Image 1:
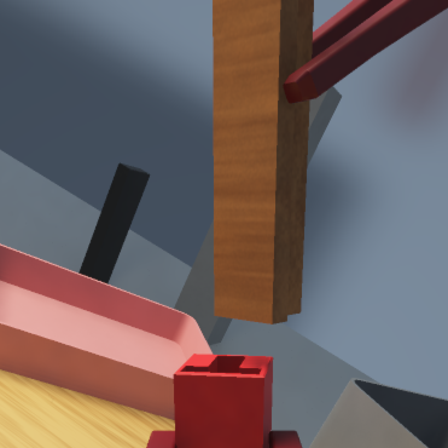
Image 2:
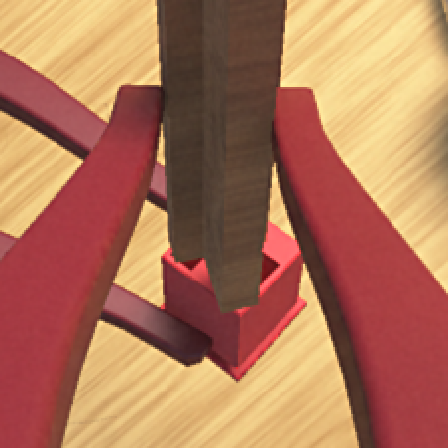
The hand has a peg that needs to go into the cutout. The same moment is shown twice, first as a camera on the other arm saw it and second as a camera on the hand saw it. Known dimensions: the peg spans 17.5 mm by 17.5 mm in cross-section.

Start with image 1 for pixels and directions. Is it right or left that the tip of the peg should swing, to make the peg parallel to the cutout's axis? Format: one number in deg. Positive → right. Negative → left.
0
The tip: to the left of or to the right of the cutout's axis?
right
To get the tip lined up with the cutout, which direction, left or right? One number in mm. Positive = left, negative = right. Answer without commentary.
10
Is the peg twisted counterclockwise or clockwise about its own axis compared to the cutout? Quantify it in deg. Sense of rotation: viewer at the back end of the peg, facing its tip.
34 deg clockwise
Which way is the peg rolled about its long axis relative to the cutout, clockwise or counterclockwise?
clockwise
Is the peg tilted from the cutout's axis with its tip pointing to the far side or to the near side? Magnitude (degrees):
0 deg
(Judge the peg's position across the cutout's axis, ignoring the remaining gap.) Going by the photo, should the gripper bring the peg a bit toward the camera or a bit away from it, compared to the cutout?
A bit toward the camera, 4 mm.
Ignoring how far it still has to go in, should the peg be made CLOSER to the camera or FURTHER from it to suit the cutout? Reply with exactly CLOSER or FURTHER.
CLOSER
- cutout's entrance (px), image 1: (225, 363)
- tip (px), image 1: (266, 315)
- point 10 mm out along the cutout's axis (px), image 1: (225, 321)
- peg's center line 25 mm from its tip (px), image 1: (269, 201)
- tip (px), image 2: (226, 268)
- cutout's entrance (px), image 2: (233, 250)
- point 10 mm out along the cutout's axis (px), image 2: (234, 223)
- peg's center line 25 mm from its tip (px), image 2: (228, 190)
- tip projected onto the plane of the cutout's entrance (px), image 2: (225, 296)
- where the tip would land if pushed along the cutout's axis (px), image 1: (265, 360)
